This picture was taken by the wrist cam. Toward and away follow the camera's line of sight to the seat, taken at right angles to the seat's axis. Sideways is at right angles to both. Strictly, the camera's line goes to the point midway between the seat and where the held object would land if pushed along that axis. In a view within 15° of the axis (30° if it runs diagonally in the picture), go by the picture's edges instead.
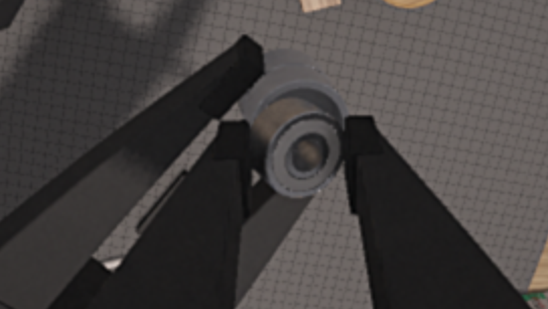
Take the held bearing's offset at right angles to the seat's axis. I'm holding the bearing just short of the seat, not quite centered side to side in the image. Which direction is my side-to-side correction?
Rightward.

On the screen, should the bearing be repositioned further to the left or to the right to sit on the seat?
It should be repositioned further to the right.

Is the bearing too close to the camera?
Yes.

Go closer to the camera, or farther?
Farther.

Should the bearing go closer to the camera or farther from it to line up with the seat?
Farther

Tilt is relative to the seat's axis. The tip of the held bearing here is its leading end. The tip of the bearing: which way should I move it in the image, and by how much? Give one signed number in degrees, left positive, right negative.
-15.9°

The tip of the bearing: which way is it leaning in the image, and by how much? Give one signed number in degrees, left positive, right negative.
15.9°
